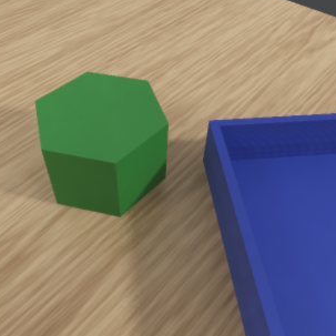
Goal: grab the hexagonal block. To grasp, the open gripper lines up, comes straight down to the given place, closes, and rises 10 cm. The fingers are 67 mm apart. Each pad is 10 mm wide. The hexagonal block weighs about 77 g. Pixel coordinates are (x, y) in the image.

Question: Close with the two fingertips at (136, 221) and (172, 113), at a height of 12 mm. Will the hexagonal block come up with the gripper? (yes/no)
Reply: no
